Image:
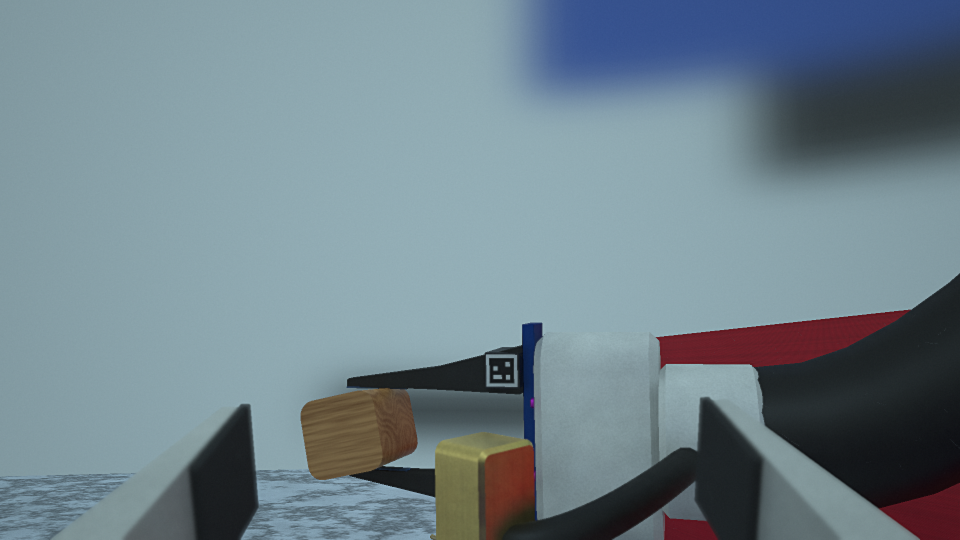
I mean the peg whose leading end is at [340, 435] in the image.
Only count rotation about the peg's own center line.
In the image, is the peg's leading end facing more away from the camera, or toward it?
toward

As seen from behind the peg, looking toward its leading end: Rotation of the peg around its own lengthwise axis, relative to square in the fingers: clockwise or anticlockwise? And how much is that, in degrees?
clockwise, 12°

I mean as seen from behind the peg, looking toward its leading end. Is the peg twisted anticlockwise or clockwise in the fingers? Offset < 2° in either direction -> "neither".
clockwise
